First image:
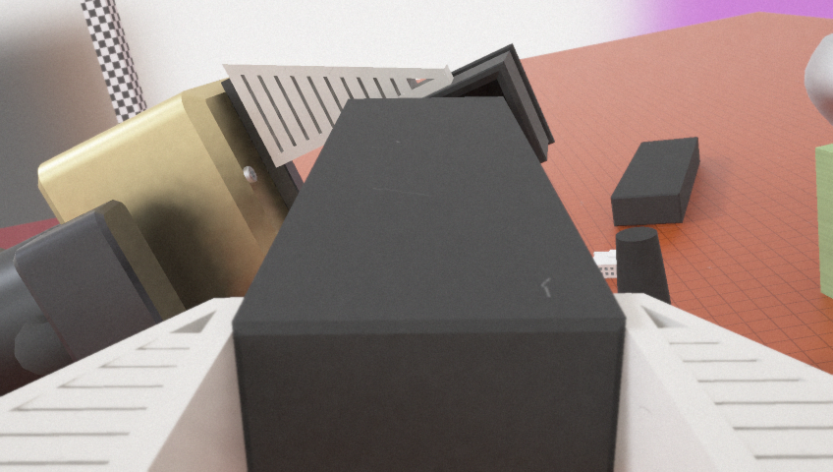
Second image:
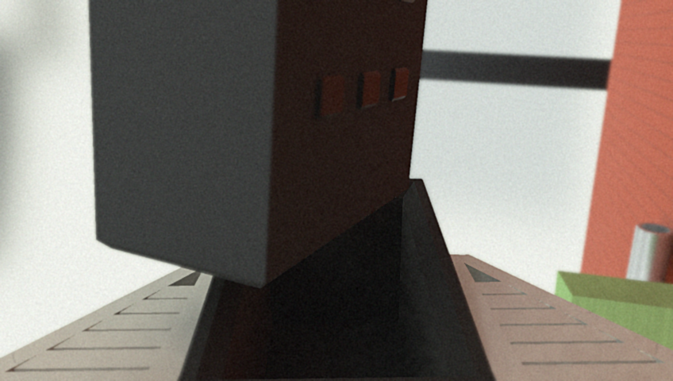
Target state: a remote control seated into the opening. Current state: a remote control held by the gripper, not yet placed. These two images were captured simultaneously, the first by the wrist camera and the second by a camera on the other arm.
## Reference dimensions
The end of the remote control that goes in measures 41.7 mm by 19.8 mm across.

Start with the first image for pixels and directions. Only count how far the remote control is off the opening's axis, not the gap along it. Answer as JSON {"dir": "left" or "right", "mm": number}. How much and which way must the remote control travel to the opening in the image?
{"dir": "right", "mm": 3}
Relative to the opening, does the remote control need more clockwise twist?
No.
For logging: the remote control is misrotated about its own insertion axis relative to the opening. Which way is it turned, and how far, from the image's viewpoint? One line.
clockwise 25 degrees
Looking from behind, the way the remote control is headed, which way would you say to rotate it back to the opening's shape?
Counterclockwise.
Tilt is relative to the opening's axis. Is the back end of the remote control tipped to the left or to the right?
right
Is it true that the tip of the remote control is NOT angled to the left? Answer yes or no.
no
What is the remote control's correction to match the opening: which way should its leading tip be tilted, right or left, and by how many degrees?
Right, 9 degrees
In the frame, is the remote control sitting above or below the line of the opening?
Above
